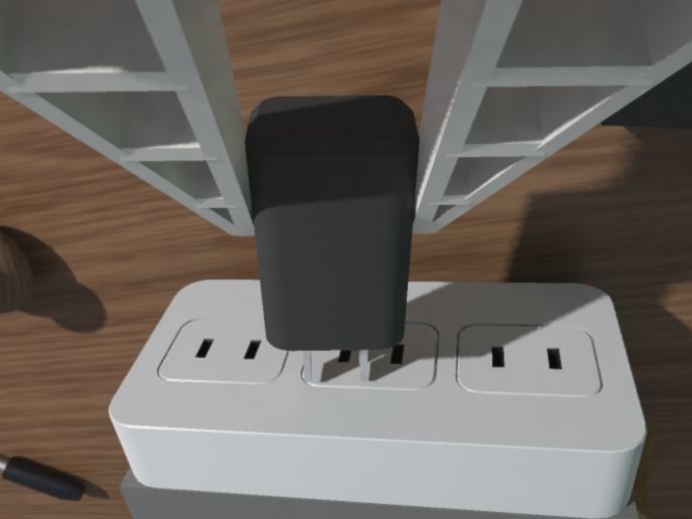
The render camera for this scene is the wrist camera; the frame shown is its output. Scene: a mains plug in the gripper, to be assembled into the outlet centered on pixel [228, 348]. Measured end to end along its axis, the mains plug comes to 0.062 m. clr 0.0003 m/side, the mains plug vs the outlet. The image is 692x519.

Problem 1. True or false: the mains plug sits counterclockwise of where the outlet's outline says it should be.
True.
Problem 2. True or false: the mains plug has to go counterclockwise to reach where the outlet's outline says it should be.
False.
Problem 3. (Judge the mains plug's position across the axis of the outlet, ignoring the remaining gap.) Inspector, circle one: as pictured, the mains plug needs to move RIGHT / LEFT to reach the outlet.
Left
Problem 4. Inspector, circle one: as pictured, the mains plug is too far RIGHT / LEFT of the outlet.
Right
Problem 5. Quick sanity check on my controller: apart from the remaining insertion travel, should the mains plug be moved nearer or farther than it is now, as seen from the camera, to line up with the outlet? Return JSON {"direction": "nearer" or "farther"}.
{"direction": "farther"}
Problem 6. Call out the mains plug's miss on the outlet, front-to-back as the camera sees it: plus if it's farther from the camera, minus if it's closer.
-19 mm
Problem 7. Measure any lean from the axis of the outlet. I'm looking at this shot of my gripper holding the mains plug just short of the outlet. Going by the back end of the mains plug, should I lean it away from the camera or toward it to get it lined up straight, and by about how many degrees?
Away from the camera, 6°
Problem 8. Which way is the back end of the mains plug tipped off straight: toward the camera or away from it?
The back end is tipped toward the camera.
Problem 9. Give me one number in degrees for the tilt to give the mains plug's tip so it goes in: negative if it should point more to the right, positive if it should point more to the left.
-4°
